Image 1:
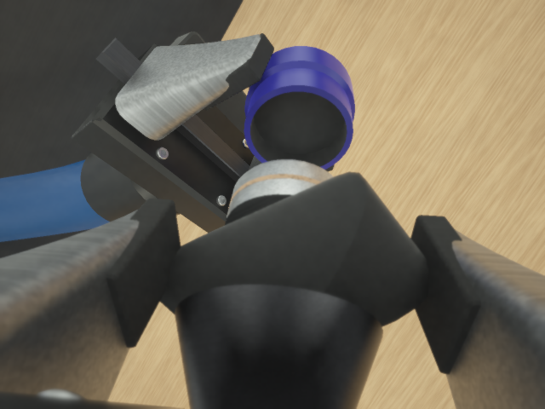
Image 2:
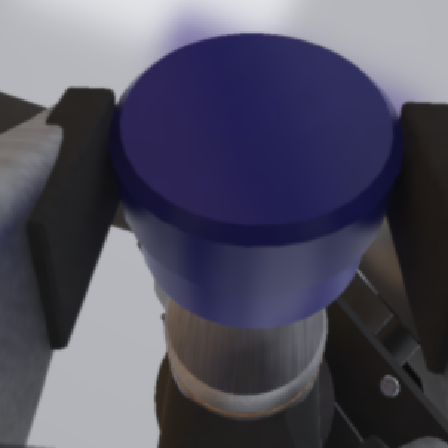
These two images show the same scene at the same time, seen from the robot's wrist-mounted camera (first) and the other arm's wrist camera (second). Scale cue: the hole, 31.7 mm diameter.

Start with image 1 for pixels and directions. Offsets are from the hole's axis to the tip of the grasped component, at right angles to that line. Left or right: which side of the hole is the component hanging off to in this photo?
left
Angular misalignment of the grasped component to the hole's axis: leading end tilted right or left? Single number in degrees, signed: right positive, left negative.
+0.8
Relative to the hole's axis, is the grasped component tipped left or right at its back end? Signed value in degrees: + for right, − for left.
-0.8
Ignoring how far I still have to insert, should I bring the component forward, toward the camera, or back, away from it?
I should bring it forward.
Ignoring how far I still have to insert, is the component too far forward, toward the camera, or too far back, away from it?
It's too far back.
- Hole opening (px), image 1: [297, 135]
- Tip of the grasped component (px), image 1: [289, 199]
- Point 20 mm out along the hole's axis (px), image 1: [295, 178]
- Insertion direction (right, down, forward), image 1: [0.08, -0.76, 0.65]
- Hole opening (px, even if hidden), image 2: [251, 219]
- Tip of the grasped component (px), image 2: [245, 312]
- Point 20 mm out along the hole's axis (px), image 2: [249, 283]
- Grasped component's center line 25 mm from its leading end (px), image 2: [244, 367]
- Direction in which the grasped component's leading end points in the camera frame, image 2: [-0.01, -0.75, -0.66]
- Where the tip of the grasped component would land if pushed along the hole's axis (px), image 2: [247, 230]
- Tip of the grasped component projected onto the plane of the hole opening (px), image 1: [293, 139]
